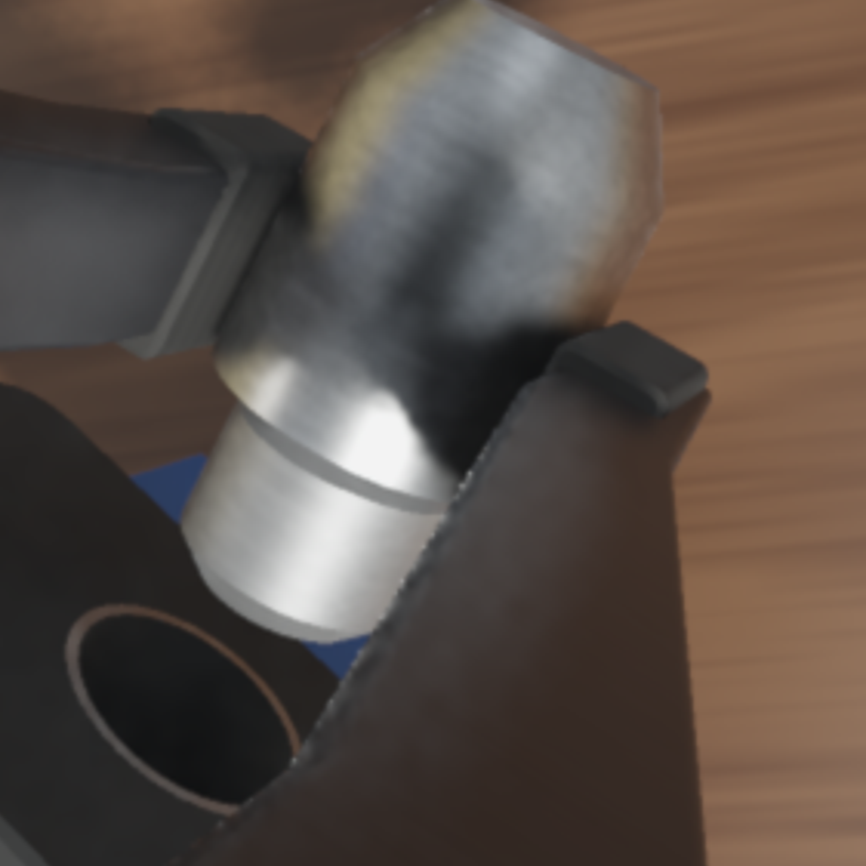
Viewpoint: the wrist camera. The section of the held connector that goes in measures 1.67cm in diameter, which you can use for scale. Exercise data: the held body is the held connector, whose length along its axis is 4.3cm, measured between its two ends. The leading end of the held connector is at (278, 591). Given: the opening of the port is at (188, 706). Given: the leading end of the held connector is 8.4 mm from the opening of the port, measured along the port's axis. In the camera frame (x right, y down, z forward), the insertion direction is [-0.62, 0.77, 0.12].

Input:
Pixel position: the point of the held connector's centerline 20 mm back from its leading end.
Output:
(407, 338)
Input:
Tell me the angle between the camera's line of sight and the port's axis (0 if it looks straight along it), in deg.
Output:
61
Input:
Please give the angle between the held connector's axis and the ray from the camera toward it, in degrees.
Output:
66
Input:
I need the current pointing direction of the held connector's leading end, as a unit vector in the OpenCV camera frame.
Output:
[-0.46, 0.88, 0.11]
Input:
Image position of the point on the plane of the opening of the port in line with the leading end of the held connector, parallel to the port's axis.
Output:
(205, 681)
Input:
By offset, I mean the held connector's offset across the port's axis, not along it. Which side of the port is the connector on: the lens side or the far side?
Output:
the far side
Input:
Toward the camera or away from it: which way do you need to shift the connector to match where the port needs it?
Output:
Toward
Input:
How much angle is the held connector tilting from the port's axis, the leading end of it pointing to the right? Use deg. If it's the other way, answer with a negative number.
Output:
12
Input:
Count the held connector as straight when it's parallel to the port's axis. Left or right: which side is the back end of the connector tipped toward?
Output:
Left
